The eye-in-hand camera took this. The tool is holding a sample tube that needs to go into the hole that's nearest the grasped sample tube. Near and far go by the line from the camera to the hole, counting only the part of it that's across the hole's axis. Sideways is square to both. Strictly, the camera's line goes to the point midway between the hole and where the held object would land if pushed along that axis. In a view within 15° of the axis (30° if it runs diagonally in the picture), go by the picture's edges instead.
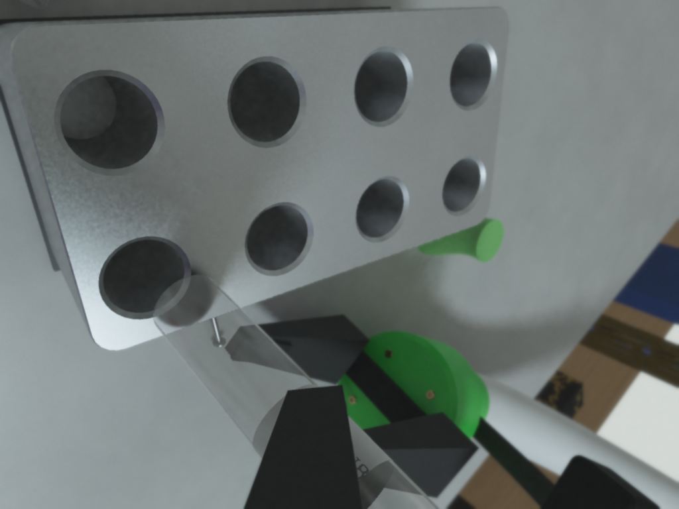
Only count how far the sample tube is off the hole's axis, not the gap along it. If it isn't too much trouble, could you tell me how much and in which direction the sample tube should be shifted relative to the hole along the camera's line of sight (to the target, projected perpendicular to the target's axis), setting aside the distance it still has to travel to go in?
13.0 mm toward the camera

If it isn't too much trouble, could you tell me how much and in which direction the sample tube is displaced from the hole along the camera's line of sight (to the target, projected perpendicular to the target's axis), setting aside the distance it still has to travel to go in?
13.0 mm away from the camera

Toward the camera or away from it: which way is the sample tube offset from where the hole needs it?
Away

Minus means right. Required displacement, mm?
4.3 mm

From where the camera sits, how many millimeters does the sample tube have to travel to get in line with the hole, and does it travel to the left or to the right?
4.3 mm, to the left

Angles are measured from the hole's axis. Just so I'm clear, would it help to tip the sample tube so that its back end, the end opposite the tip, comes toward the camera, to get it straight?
Yes

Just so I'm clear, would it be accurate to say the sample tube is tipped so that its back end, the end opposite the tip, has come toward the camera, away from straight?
No

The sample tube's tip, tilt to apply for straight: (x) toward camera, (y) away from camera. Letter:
y

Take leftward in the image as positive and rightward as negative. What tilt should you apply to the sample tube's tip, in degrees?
-1.6°
